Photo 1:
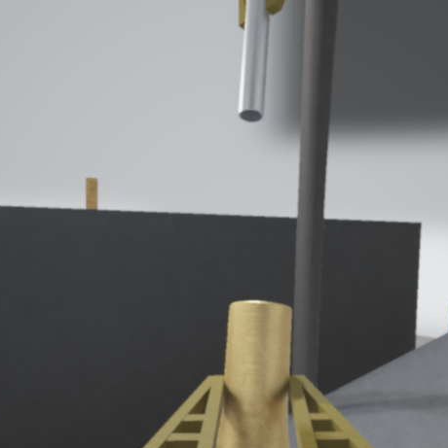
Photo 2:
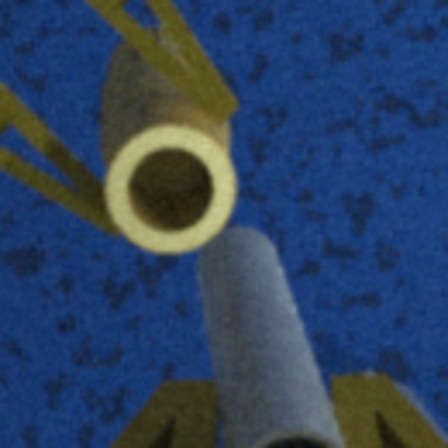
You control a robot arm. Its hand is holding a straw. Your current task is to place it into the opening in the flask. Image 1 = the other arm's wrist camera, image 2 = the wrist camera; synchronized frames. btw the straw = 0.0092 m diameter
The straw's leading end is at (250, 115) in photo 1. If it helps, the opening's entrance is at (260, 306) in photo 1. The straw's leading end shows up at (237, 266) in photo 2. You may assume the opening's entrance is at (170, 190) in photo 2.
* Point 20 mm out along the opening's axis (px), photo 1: (264, 247)
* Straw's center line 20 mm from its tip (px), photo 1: (254, 68)
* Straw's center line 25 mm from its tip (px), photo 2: (252, 325)
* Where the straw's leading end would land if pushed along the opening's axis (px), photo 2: (210, 158)
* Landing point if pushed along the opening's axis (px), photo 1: (237, 306)

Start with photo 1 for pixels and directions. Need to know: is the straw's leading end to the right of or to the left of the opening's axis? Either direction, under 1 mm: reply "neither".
Left

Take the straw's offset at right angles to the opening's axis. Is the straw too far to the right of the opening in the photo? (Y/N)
N

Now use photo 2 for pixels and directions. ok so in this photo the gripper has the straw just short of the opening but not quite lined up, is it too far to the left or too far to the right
too far to the right

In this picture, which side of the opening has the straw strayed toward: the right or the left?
It has strayed toward the right.
